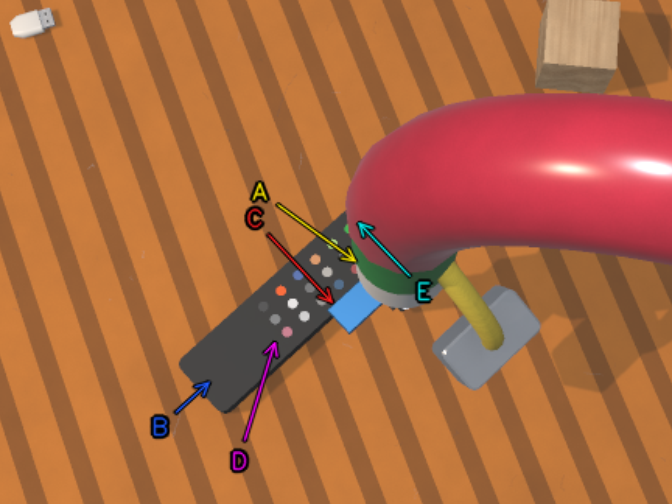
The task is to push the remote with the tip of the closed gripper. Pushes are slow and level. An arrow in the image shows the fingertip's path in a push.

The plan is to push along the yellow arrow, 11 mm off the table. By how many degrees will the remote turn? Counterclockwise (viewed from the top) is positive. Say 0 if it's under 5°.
-22
